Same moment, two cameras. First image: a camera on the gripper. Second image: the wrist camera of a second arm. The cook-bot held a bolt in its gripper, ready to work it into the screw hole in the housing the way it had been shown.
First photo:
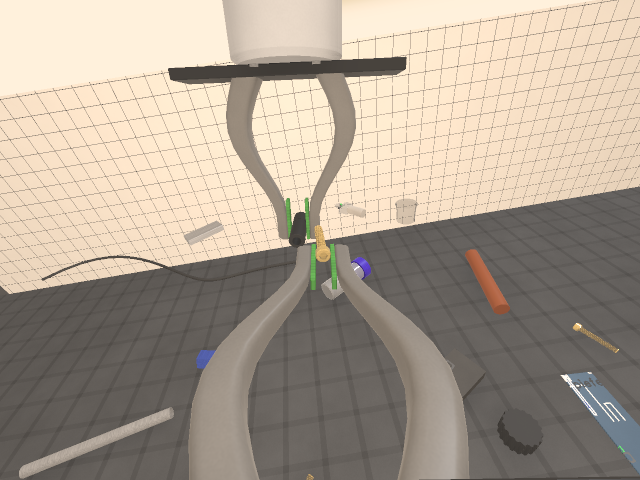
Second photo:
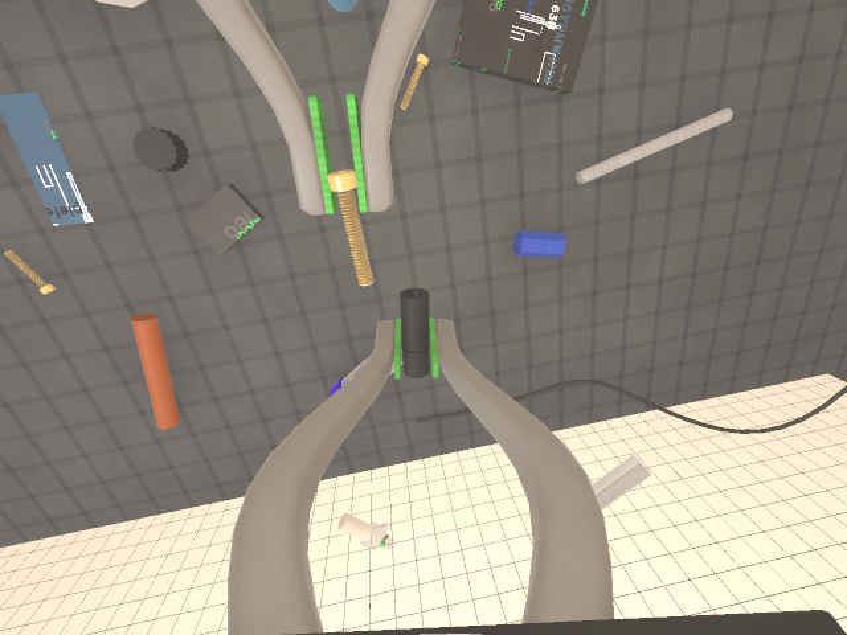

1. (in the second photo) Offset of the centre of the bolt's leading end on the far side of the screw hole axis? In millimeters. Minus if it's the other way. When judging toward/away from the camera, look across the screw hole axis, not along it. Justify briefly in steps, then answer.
The second photo: leading end at (366, 283), screw hole at (414, 293)
The first photo: leading end at (318, 228), screw hole at (296, 241)
Let g be the gap along the axis, d the offset away from the second photo's camera, and s the offset to the right in the second photo
s ≈ -16.4 mm
In the second photo it looks 3.7 mm out along the axis: 0.93 g + 0.37 d + 0.02 s = 3.7
In the first photo it looks -10.0 mm out along the axis: 0.54 g + 0.8 d + 0.26 s = -10.0
Solving: g = 9.8 mm, d = -13.8 mm
So: -13.8
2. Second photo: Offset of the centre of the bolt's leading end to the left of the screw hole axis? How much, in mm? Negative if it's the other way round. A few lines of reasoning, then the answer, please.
Leading end at (366, 283), screw hole at (414, 293)
Gap along the axis ≈ 9.7 mm
Pushed straight in, it lands at (368, 310)
Its miss has a component of 46.4 px to the left
Scale that way ≈ 2.83 px/mm
Offset = 46.4 / 2.83 = 16.4 mm
So: 16.4
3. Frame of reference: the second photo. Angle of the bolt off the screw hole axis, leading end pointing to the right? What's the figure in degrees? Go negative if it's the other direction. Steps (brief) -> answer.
Leading end at (366, 283)
30 mm back along its center line: (344, 187)
If it were straight, that would be at (358, 185)
The difference has a component of 13.0 px to the left
At about 3.54 px/mm, that's 13.0 / 3.54 = 3.7 mm
Its rear end leans asin(3.7 / 30) = 7° that way, so its leading end points to the right
So: 7
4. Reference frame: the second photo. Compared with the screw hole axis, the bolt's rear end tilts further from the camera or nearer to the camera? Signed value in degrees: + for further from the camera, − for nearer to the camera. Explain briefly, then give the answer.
If it were straight, the bolt would be seen about 70° from end-on
It's seen about 66° from end-on
Its rear end leans 70 - 66 = 4° nearer to the camera, so its leading end points further from the camera
So: -4
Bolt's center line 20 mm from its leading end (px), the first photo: (321, 243)
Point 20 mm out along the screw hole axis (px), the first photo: (293, 258)
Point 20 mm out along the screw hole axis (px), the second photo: (412, 239)
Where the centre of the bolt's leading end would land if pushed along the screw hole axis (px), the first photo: (318, 221)
